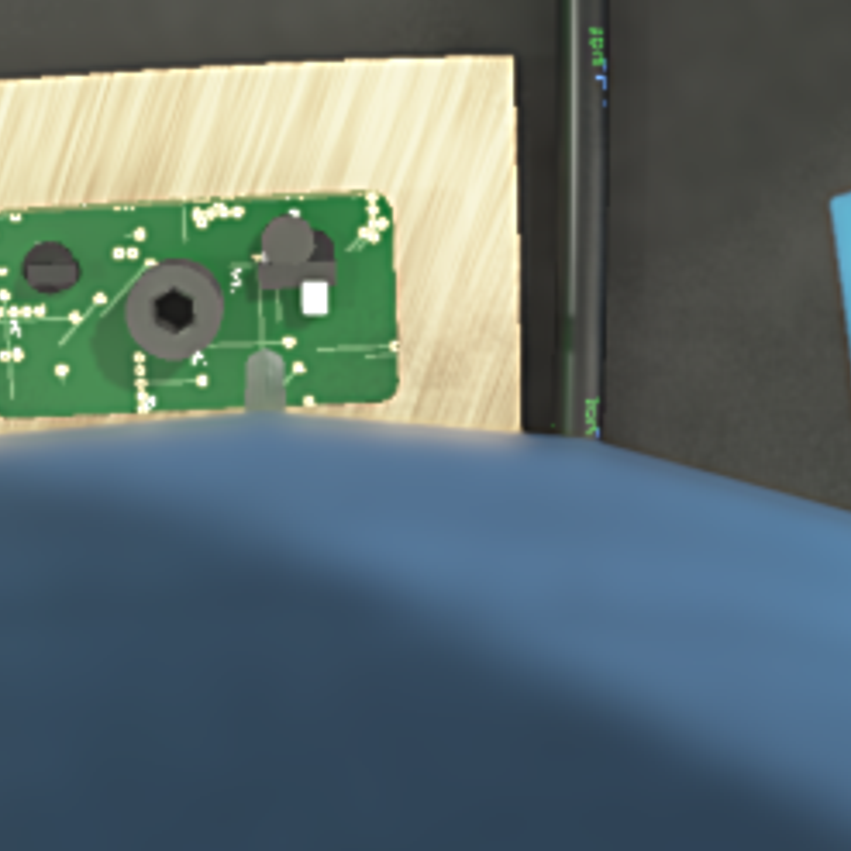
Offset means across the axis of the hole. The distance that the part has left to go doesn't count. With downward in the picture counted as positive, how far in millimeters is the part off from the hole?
+6.3 mm
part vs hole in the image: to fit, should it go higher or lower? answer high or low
high
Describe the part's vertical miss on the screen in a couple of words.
Too far down
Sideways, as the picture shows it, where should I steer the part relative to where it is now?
Further left
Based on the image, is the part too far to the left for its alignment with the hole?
No
